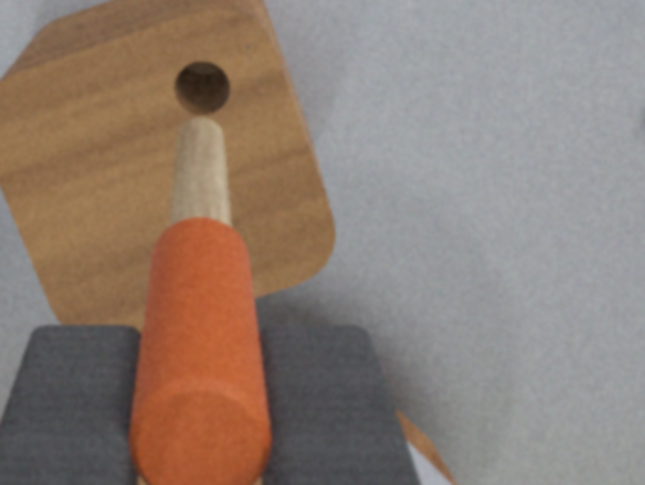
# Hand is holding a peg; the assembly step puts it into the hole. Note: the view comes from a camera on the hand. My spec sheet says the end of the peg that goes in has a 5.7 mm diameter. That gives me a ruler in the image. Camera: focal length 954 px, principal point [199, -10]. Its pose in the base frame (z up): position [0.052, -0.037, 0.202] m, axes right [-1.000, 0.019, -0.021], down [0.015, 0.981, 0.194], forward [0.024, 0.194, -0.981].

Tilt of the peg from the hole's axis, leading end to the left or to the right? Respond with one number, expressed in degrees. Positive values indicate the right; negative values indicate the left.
-1
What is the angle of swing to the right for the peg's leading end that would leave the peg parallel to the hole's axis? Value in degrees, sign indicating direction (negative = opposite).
+1
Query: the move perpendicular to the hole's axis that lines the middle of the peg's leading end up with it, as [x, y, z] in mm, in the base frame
[0.1, -0.6, 0.0]
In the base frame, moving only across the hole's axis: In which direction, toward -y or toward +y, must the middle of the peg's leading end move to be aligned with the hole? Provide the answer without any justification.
-y
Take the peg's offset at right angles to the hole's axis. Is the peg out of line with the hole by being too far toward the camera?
No
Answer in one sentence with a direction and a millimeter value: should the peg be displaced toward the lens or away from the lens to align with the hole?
It should be displaced 0.6 mm toward the lens.
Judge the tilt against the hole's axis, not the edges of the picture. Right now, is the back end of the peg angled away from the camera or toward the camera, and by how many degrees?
Toward the camera, 3 degrees
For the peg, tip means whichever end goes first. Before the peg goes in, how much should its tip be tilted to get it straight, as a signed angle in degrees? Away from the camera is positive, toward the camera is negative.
-3°
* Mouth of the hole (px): [202, 88]
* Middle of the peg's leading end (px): [199, 140]
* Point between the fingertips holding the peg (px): [199, 380]
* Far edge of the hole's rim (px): [200, 115]
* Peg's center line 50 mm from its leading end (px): [199, 370]
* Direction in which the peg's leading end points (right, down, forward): [0.00, -0.14, 0.99]
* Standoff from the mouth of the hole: 18.6 mm
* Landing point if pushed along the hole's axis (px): [202, 92]
